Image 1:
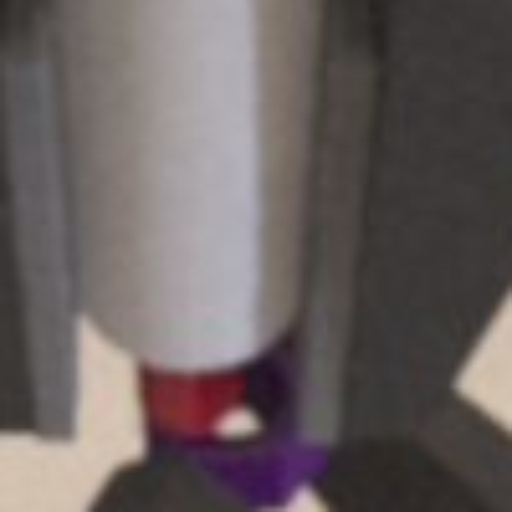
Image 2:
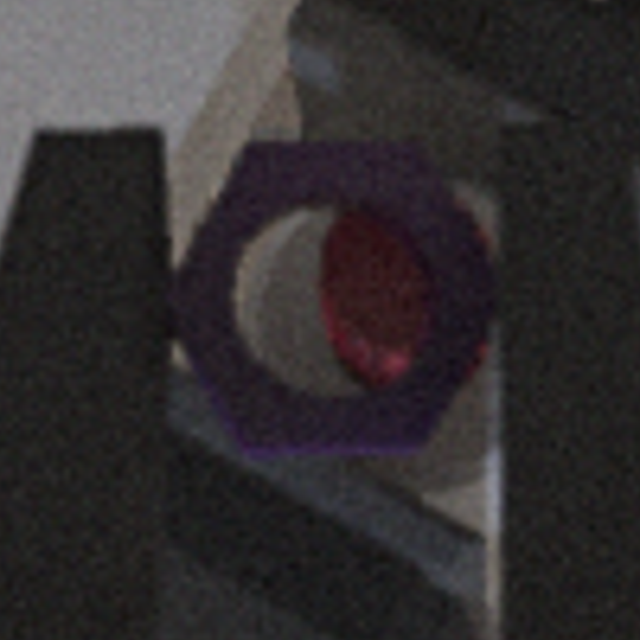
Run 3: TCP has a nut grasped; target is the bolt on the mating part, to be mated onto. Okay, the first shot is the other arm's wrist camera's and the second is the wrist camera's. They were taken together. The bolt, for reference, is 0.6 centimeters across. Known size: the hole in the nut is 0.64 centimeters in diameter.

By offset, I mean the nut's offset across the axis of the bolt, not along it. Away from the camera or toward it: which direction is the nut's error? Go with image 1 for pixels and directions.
Away from the camera.
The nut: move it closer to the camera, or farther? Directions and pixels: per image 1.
Closer
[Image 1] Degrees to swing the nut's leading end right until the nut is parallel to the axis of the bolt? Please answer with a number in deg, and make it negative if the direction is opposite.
2.7
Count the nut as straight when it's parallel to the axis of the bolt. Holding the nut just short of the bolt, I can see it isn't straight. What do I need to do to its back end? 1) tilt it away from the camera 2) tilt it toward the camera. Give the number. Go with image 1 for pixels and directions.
1
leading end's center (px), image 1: (234, 391)
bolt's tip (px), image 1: (187, 394)
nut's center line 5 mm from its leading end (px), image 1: (236, 450)
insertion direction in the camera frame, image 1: [0.03, -0.43, -0.90]
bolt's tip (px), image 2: (405, 267)
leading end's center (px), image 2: (325, 307)
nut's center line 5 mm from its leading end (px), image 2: (336, 294)
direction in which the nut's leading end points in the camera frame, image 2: [-0.08, 0.19, 0.98]
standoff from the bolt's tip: 1.6 mm
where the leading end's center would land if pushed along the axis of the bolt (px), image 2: (327, 316)
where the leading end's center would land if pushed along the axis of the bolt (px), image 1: (235, 374)
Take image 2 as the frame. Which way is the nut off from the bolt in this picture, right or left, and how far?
Left, 2.6 mm
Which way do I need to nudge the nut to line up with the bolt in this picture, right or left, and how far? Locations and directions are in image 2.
Right, 2.6 mm
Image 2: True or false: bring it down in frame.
False
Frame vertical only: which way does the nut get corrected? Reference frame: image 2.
Toward the top
